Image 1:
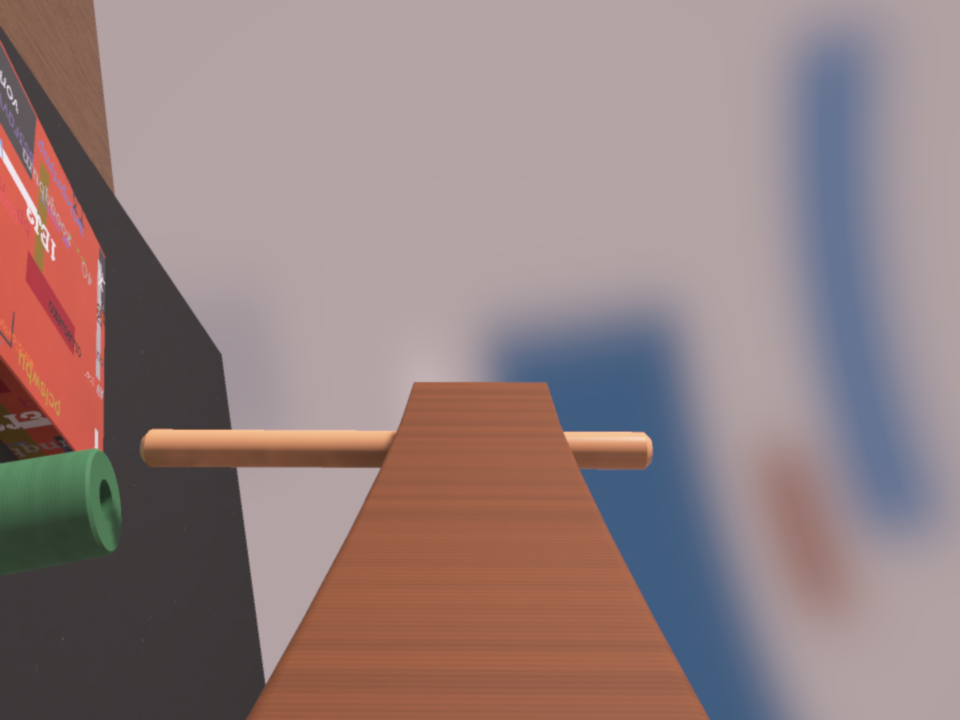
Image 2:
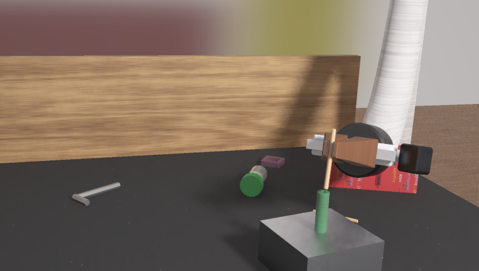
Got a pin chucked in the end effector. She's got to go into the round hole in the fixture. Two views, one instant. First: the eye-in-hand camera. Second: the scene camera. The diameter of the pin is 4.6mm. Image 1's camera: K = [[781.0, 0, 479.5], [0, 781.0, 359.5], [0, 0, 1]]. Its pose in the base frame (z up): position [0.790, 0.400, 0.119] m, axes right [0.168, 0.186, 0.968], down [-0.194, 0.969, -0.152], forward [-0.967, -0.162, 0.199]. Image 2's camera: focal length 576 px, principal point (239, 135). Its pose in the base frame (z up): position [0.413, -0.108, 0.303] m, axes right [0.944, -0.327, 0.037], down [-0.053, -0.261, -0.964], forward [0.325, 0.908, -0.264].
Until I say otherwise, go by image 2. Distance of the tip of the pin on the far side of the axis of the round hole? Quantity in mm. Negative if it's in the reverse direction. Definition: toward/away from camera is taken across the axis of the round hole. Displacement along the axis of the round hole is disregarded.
-5.2
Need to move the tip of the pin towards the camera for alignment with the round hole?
No
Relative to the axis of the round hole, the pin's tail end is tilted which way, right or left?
Right
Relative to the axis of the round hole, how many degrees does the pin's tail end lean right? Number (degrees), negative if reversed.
3
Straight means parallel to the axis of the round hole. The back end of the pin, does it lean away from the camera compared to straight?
Yes
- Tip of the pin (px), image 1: (145, 448)
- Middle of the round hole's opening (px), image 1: (106, 500)
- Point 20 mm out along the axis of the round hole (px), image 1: (275, 470)
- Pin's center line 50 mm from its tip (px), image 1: (548, 450)
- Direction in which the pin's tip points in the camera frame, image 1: [-1.00, -0.01, 0.00]
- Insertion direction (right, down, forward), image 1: [-0.97, 0.15, -0.20]
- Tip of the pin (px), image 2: (325, 189)
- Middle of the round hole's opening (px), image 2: (323, 191)
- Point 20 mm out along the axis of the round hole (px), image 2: (324, 173)
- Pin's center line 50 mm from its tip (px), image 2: (332, 141)
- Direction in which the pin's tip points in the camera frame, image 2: [-0.13, 0.99, 0.03]
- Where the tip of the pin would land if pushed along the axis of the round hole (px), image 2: (325, 193)
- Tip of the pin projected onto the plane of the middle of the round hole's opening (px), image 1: (102, 455)
